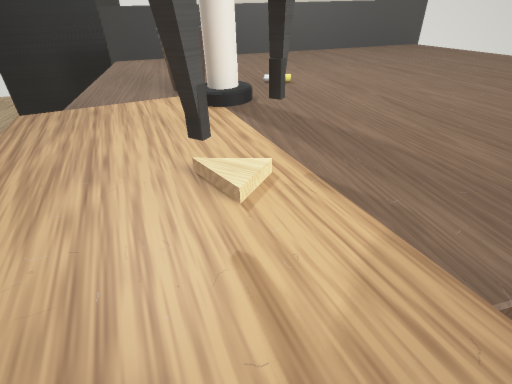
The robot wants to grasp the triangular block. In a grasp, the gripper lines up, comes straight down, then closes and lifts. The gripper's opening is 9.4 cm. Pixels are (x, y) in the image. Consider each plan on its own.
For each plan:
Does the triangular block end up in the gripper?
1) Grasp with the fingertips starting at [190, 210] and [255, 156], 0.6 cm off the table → Yes.
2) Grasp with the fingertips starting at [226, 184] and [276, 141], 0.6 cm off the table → No.
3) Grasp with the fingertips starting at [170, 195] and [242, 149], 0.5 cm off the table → Yes.
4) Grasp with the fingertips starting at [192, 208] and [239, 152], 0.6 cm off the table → Yes.
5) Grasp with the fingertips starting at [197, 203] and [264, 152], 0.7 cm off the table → Yes.
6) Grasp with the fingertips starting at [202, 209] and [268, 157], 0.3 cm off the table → Yes.
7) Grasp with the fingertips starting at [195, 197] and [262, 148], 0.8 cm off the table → Yes.
